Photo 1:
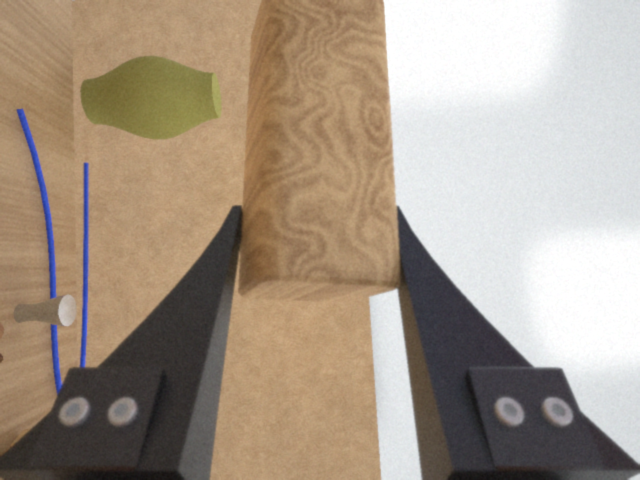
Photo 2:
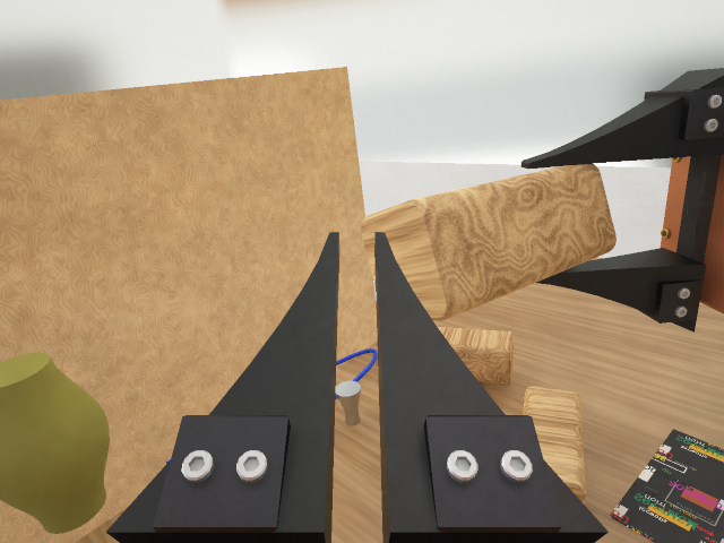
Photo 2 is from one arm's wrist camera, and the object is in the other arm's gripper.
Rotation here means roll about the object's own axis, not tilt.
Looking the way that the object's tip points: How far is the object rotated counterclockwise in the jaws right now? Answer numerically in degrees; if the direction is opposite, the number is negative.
-20

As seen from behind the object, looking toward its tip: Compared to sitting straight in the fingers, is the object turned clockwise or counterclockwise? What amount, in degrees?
Clockwise, 20°

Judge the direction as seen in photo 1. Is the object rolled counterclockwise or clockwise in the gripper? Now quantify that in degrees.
Clockwise, 20°

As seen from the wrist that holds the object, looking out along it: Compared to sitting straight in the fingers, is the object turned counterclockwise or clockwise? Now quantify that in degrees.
Clockwise, 20°
